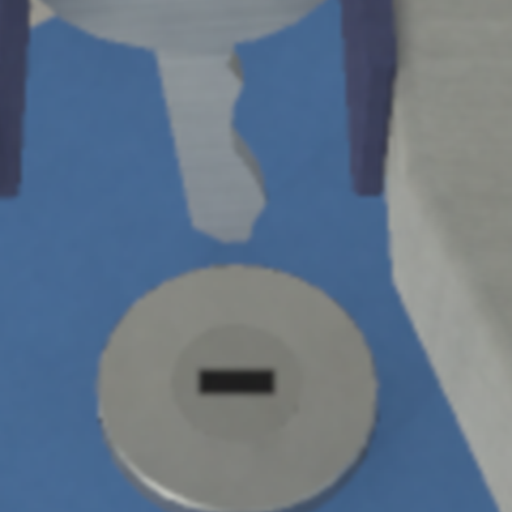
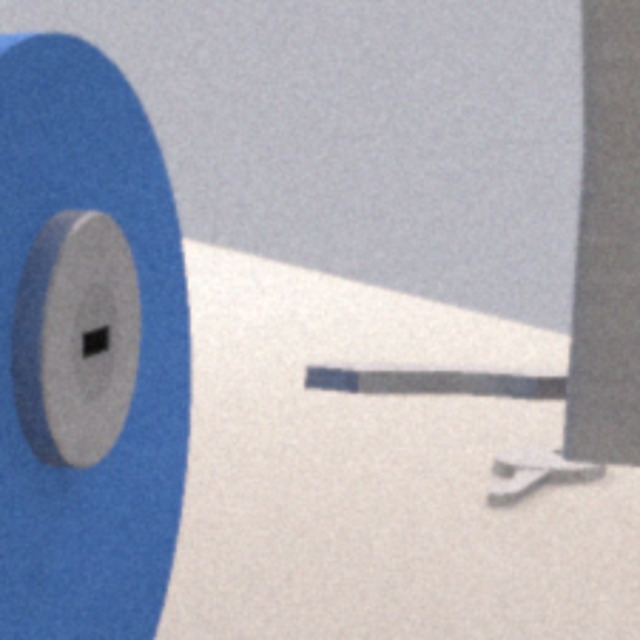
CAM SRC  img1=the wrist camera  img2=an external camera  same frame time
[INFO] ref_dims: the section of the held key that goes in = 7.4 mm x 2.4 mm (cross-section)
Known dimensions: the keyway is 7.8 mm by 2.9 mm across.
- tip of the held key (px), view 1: (235, 230)
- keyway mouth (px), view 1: (236, 381)
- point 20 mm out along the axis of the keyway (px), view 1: (236, 278)
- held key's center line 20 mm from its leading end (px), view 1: (212, 101)
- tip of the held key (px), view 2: (307, 375)
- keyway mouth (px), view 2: (95, 341)
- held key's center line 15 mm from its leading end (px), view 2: (452, 381)
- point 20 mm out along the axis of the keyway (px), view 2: (269, 349)
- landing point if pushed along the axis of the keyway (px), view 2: (95, 365)
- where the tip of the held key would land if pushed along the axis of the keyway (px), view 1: (235, 359)
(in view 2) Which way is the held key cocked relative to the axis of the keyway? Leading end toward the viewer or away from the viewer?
toward
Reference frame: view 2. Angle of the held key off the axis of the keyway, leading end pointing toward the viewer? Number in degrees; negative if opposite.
+6
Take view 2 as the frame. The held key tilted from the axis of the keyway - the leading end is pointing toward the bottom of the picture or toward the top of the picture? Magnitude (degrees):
1° down
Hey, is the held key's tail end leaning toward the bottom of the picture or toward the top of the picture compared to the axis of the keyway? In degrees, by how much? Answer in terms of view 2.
1° up
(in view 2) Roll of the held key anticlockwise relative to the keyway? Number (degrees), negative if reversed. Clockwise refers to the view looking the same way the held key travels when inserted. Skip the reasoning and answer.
0
